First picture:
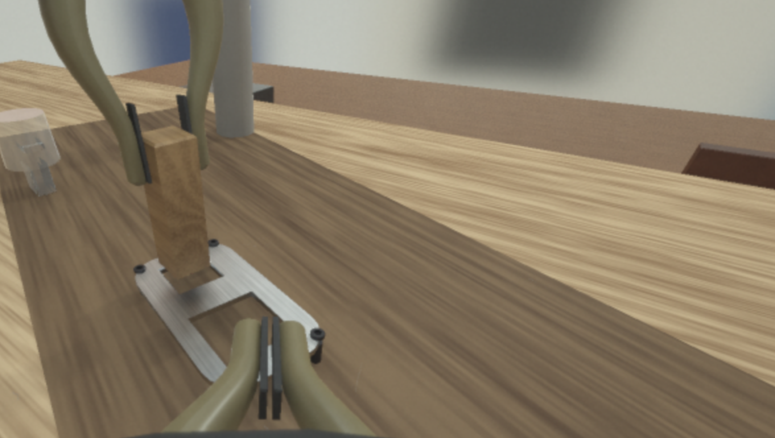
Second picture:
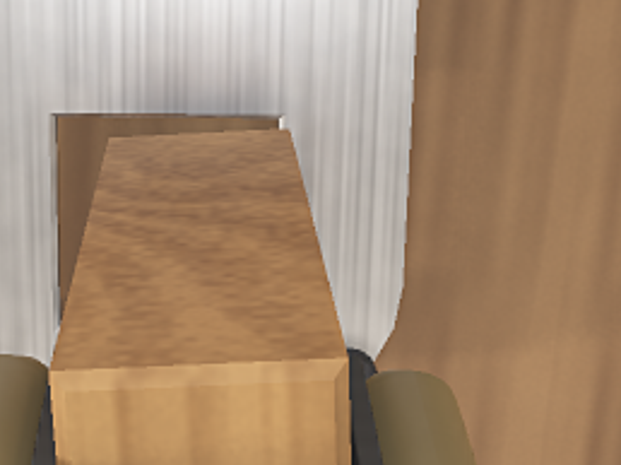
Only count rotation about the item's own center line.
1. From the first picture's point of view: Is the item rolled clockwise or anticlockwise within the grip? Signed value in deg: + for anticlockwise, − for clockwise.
+5.2
